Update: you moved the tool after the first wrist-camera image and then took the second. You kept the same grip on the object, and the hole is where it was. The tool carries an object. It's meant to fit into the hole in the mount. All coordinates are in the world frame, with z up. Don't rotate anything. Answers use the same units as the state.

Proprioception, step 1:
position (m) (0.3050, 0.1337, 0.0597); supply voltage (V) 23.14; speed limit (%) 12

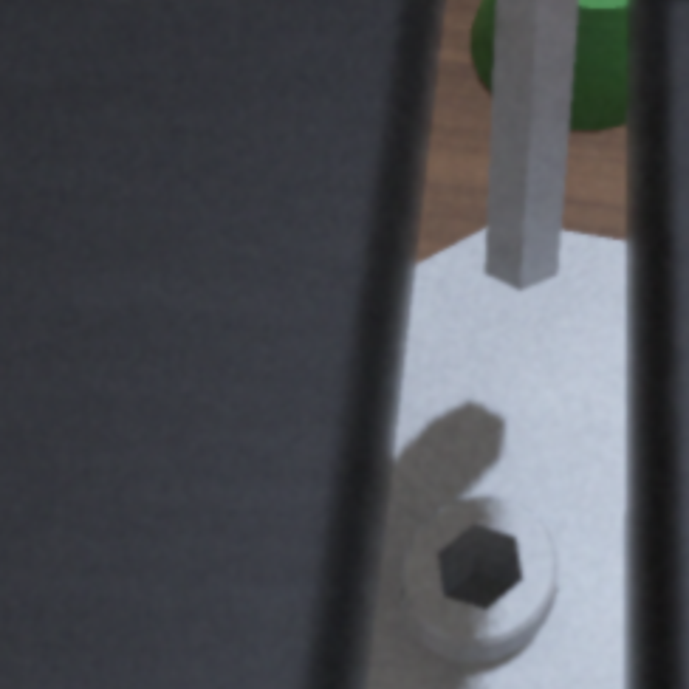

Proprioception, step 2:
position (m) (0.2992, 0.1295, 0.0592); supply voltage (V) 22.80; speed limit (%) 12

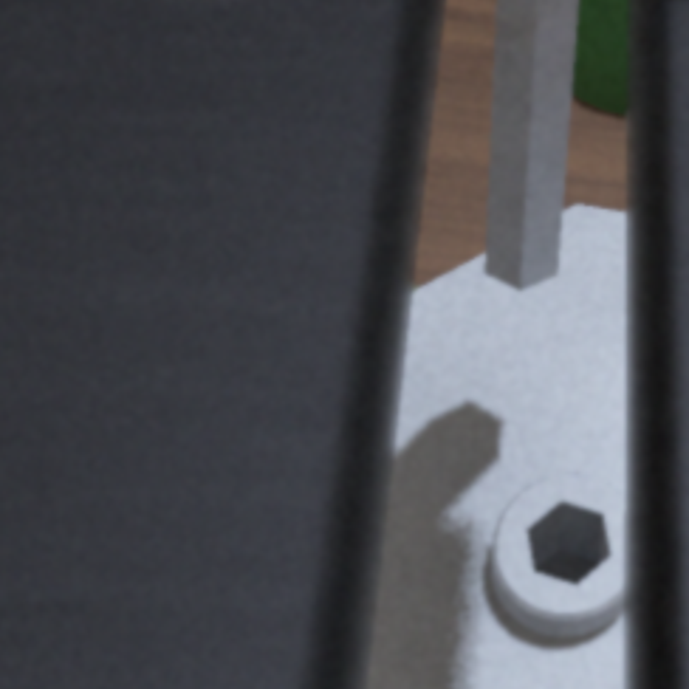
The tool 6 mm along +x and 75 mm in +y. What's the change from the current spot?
(0.0060, 0.0750, 0.0000)
